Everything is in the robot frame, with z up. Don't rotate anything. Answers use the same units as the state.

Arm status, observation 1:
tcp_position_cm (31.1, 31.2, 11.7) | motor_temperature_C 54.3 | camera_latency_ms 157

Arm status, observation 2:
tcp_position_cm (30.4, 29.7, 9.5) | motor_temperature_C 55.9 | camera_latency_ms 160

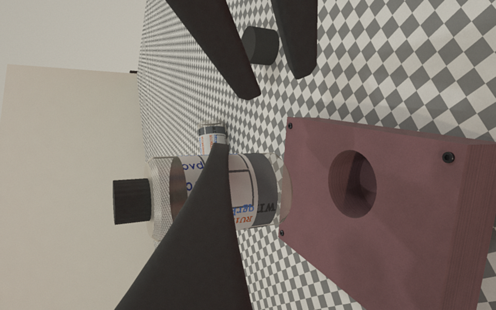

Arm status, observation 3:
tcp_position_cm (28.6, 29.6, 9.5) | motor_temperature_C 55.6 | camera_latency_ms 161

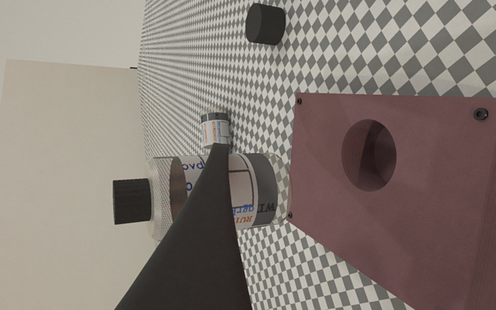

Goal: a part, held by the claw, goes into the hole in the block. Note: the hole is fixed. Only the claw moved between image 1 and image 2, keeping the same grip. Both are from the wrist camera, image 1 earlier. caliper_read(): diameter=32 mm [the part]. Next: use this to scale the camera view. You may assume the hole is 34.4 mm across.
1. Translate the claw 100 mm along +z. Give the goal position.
(28.6, 29.6, 19.5)
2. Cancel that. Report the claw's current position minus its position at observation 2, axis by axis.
(-1.8, -0.1, 0.0)
